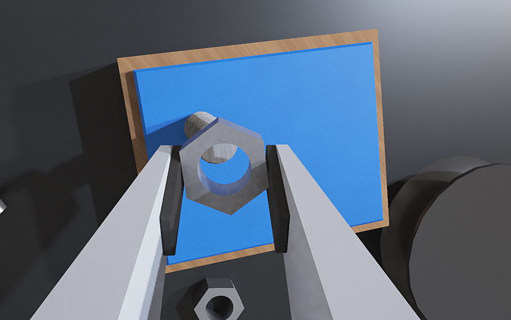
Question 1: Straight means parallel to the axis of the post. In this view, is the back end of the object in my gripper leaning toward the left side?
Yes
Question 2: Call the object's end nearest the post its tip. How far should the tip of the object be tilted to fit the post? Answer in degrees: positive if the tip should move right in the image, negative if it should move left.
-10°
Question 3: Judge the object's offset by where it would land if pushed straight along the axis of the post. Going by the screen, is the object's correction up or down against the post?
The correction is up on the screen.
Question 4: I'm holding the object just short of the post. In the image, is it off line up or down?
down
